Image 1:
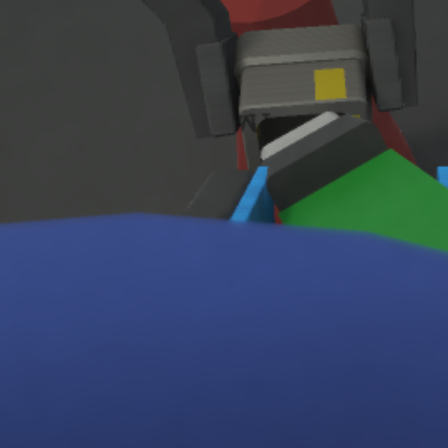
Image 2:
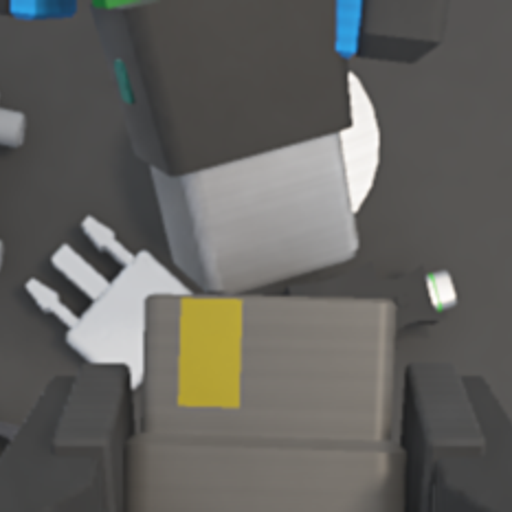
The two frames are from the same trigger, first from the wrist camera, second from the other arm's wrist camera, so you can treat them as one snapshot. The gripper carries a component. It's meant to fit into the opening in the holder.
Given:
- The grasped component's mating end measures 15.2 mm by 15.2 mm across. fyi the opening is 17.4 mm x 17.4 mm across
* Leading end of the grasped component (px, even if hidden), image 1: [315, 164]
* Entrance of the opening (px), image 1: [307, 152]
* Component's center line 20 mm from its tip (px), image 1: [338, 190]
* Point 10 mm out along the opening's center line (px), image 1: [308, 189]
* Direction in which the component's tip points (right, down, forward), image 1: [-0.28, -0.12, 0.95]
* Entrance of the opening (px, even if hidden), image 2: [275, 312]
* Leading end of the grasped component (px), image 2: [263, 260]
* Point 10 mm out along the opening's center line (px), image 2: [279, 209]
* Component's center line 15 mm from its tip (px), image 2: [231, 100]
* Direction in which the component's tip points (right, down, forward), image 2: [0.19, 0.85, 0.50]
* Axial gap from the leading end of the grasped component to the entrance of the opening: 5 mm
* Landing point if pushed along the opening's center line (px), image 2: [262, 310]
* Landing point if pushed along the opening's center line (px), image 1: [314, 147]
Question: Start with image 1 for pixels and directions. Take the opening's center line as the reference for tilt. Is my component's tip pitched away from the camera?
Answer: Yes.
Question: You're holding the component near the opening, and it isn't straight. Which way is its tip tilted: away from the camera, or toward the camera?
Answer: away
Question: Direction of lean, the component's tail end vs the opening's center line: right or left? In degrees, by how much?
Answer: 9.6 degrees right
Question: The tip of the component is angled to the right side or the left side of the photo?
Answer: It is angled to the left side.
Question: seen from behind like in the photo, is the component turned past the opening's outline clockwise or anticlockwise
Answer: anticlockwise
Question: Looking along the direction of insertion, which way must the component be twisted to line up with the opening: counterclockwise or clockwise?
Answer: clockwise
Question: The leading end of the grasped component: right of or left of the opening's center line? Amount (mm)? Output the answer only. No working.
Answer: 1 mm right
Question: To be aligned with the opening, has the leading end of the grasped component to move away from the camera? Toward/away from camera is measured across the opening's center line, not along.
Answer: Yes
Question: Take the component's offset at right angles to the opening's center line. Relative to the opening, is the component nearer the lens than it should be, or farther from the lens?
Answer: Nearer
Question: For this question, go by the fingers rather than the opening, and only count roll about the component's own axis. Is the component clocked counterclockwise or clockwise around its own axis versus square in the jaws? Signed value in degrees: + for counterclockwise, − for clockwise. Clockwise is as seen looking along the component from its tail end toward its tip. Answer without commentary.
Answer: 27.0
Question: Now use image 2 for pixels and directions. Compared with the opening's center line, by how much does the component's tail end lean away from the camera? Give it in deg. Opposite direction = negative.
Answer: -26.8
